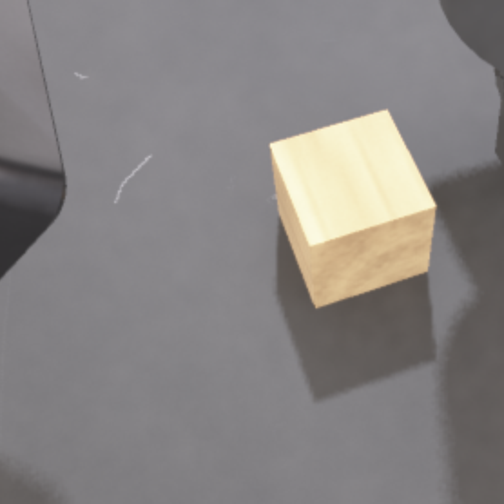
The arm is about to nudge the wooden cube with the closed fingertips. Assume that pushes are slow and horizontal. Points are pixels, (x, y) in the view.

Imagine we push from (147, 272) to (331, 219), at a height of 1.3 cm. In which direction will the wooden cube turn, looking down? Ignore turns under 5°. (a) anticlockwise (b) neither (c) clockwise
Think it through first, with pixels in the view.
In the view, it goes mostly right.
The center of mass is at (350, 209).
The push's line passes through the center of mass.
Pushing right, through the center of mass, slides it with almost no turn.
Answer: b
